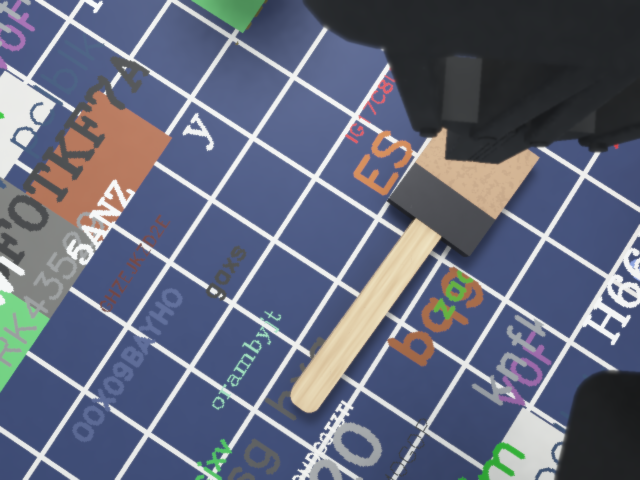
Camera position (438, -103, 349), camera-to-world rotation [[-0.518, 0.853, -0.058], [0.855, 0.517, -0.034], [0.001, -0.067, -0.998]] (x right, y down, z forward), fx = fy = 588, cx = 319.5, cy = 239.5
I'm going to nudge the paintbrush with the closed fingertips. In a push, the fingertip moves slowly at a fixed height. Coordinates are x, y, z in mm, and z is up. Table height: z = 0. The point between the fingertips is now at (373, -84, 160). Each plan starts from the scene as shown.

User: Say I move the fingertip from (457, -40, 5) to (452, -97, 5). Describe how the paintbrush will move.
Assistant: It slides, and turns clockwise by about 25° (seen from above).

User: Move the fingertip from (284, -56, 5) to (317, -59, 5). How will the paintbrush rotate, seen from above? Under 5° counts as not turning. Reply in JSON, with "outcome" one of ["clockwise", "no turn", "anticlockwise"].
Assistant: {"outcome": "no turn"}

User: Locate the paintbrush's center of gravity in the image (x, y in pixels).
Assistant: (424, 231)

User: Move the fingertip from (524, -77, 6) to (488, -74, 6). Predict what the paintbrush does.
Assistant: It slides along with almost no turn.

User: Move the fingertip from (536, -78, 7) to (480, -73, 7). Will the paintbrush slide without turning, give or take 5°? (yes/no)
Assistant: yes
